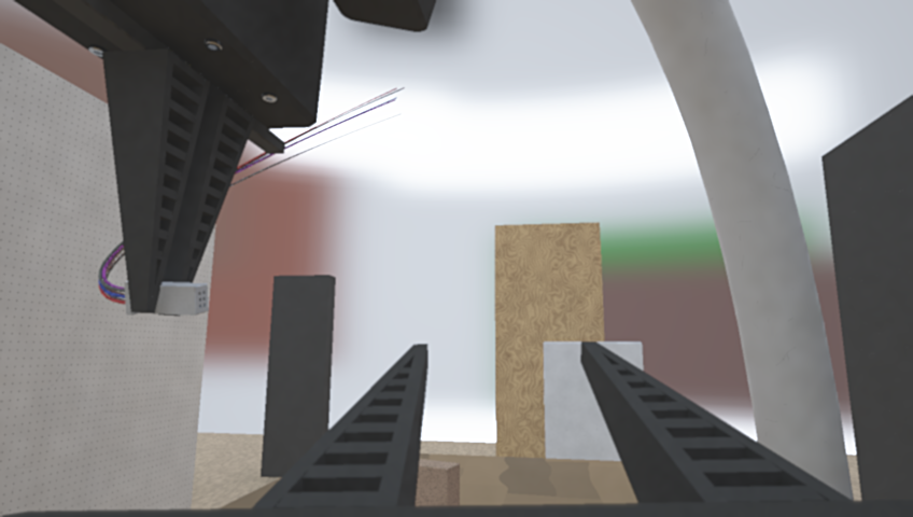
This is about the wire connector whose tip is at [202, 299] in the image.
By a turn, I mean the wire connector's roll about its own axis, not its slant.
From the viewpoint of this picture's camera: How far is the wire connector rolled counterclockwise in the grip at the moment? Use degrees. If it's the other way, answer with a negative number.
15.9
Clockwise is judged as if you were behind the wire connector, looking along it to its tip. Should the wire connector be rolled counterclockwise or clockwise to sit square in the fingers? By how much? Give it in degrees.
Counterclockwise, 15.9 degrees
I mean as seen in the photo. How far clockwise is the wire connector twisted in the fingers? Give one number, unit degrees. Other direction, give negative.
-15.9
